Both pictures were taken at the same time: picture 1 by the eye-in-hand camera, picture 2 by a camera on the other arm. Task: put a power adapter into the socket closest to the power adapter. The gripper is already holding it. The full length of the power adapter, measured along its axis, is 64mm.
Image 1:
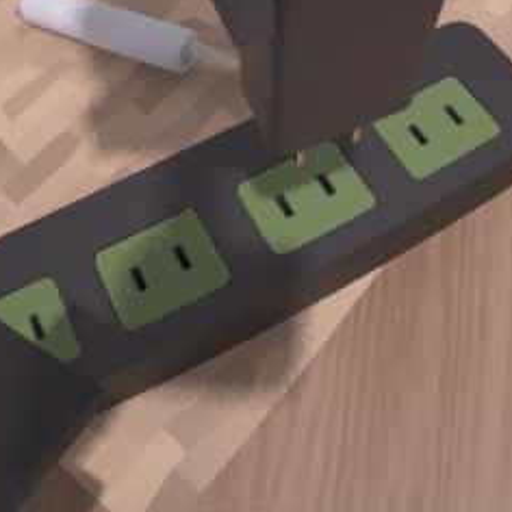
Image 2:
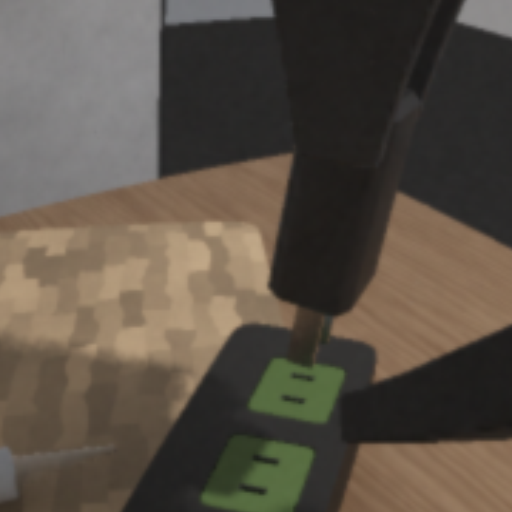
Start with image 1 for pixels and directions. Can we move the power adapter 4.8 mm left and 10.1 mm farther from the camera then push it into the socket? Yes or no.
No. Tilt the power adapter's top 5° left and 5° farther from the camera, pivoting on its leading end. Twist it 4° counterclockwise, as seen from its top. Then make that move, and guide it straight in.
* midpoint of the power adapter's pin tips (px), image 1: (321, 141)
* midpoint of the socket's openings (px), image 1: (305, 194)
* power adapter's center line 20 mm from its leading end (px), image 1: (327, 89)
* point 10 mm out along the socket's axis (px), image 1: (302, 175)
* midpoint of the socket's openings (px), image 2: (259, 474)
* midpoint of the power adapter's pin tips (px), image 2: (307, 352)
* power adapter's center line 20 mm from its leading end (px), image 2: (324, 277)
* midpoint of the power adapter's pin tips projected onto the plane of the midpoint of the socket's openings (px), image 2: (299, 482)
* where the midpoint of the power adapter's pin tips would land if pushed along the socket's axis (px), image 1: (326, 226)

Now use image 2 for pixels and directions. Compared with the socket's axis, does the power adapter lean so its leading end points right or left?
left

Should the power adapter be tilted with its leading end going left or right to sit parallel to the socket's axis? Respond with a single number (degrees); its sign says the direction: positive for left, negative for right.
-7
